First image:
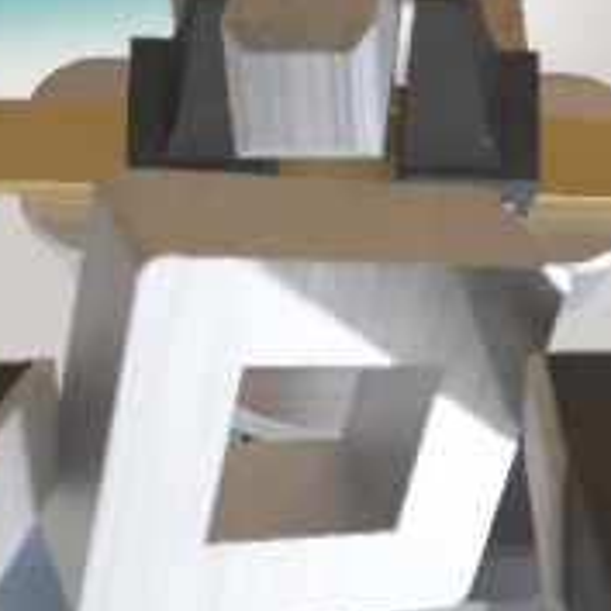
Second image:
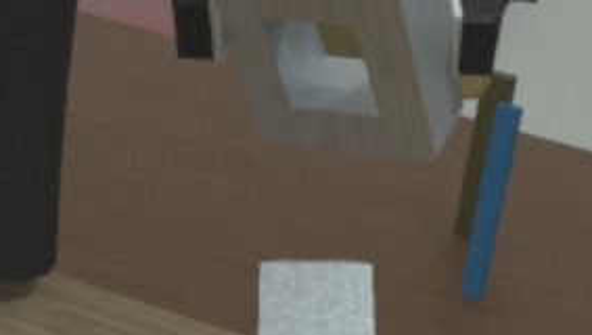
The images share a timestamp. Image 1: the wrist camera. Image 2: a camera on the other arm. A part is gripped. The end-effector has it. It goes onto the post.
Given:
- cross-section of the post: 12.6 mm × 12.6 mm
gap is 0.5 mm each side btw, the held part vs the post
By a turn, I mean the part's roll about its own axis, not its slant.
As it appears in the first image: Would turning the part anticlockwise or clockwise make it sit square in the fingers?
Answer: anticlockwise
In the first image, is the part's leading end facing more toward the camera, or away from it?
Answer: away
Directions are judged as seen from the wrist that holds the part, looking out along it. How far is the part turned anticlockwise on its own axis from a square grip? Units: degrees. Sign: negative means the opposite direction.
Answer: -17
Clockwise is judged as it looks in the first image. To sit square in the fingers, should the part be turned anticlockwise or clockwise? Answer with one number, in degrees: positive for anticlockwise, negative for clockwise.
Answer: 17
